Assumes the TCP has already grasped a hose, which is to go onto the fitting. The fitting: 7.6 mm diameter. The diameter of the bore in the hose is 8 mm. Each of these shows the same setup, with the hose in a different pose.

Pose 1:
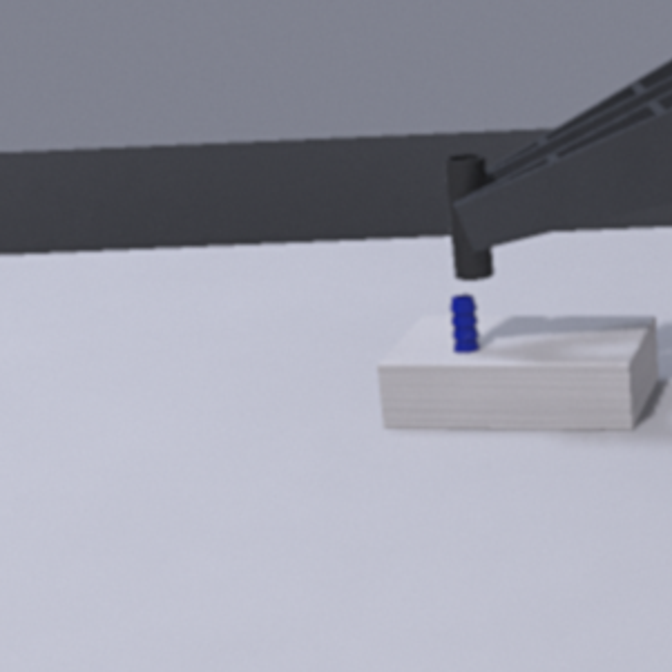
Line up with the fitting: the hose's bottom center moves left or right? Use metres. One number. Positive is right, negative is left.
-0.0036
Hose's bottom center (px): (474, 276)
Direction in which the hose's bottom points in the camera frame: [0.05, 0.94, 0.34]

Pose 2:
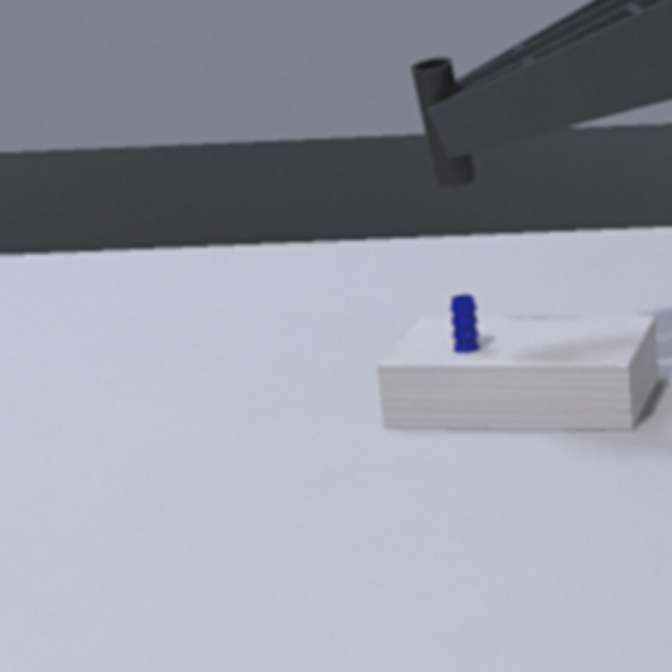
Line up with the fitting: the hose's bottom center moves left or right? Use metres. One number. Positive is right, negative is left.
-0.0008
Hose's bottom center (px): (456, 180)
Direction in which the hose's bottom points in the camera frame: [0.15, 0.86, 0.50]

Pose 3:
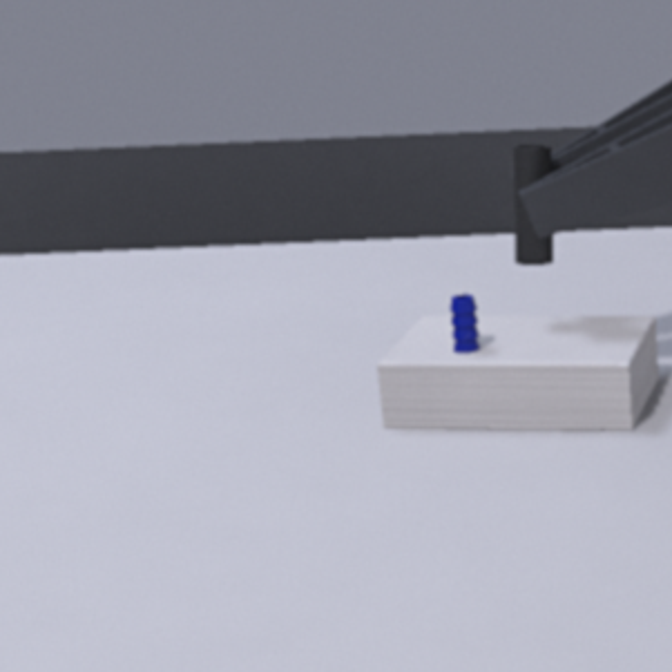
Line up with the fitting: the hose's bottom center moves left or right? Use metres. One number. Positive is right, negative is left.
-0.0199
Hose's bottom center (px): (534, 262)
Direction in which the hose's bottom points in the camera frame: [0.01, 0.97, 0.25]

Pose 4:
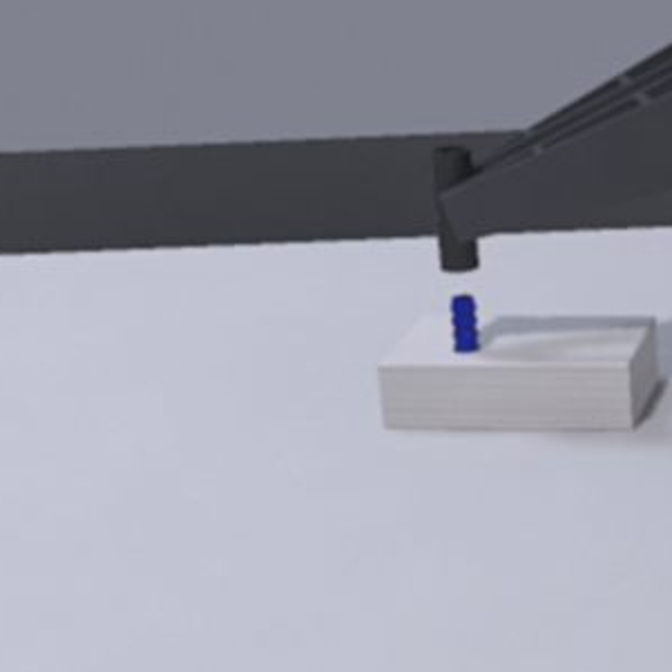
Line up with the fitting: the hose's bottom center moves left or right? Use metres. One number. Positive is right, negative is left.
0.0000
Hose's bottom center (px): (460, 268)
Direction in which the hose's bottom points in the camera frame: [0.04, 0.94, 0.35]

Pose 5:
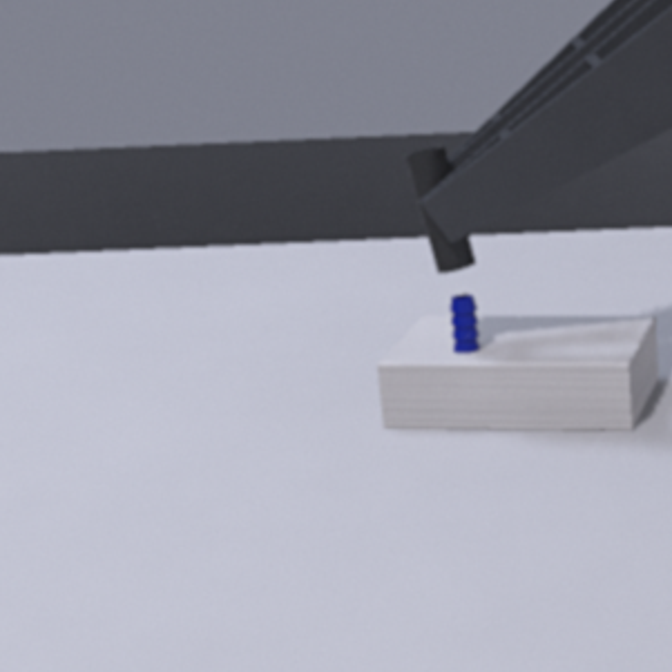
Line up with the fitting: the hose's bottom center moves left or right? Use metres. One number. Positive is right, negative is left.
0.0008
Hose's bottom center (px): (457, 268)
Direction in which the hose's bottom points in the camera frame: [0.24, 0.94, 0.25]

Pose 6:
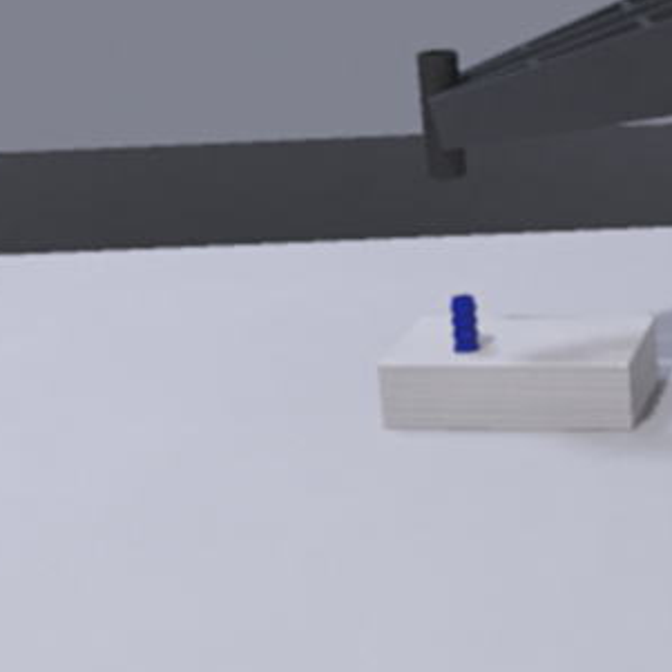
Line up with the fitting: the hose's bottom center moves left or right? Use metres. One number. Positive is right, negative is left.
0.0015
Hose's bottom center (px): (446, 175)
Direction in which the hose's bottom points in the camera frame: [0.04, 0.92, 0.38]

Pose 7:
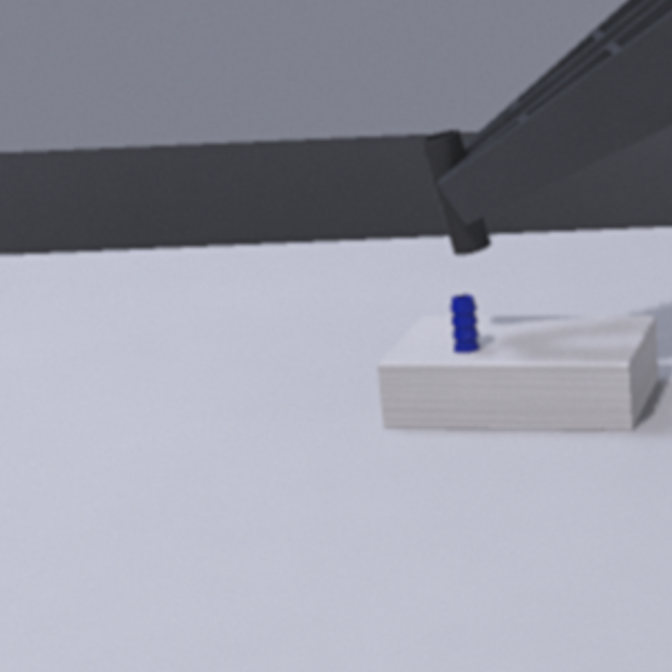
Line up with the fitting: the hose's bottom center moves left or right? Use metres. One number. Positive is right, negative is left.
-0.0038
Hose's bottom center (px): (473, 249)
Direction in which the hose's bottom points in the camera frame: [0.24, 0.91, 0.35]

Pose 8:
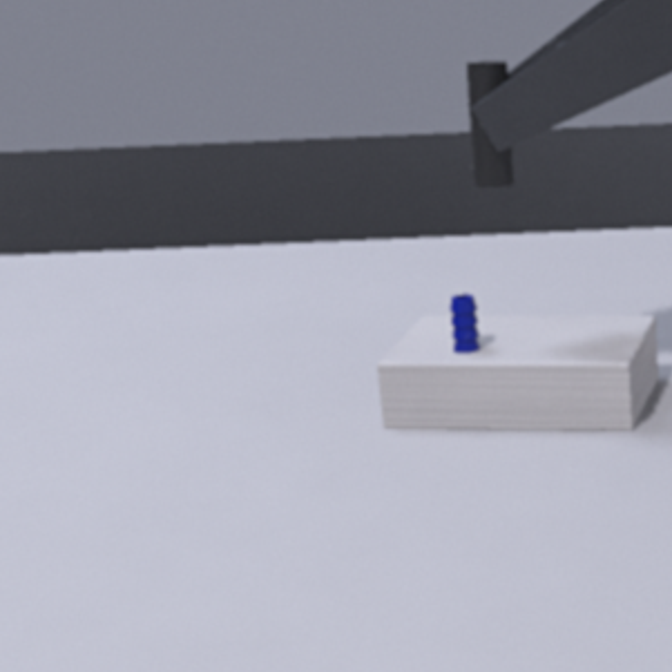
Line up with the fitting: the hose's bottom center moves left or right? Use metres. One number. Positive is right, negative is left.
-0.0105
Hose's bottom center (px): (494, 185)
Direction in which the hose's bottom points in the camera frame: [0.04, 0.97, 0.24]
